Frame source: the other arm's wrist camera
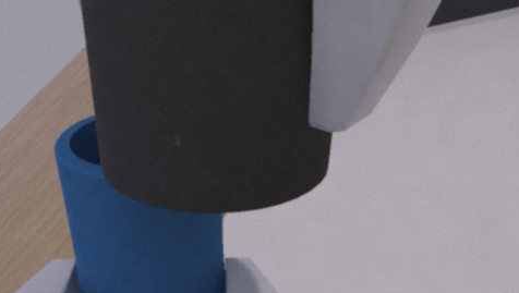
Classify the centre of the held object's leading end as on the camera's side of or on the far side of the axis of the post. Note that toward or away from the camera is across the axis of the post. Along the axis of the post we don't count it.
camera's side
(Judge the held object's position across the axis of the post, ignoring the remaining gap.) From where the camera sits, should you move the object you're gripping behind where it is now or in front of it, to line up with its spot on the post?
Behind
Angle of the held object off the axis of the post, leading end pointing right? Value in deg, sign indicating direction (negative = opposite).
-1
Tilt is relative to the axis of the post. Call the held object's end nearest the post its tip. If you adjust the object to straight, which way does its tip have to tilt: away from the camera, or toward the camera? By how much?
Away from the camera, 3 degrees
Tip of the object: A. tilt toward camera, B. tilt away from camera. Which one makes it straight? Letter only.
B
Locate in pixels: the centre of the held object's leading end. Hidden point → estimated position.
(214, 160)
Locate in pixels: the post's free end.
(138, 136)
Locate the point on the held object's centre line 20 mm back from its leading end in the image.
(214, 13)
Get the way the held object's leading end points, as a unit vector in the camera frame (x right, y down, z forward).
[0.01, 0.83, 0.55]
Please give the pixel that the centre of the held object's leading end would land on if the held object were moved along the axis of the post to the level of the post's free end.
(214, 167)
